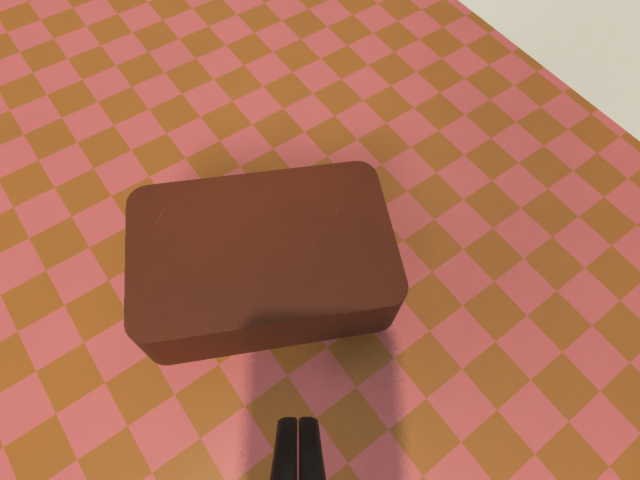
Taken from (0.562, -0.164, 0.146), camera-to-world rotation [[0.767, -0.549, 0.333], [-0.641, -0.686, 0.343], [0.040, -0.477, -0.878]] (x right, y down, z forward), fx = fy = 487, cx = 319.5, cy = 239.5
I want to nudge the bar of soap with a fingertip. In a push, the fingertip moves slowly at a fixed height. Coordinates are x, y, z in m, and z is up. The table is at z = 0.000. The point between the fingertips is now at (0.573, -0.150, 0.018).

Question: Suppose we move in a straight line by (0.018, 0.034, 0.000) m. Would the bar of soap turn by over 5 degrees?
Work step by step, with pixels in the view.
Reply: The push goes from (297, 423) to (273, 283).
In the view, it goes mostly up.
The center of mass is at (264, 259). Projected to the push's height, it's at (263, 249).
The push's line passes through the center of mass.
Pushing up, through the center of mass, slides it with almost no turn.
Answer: No

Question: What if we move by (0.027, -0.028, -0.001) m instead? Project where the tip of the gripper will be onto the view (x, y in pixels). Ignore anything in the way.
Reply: (454, 444)
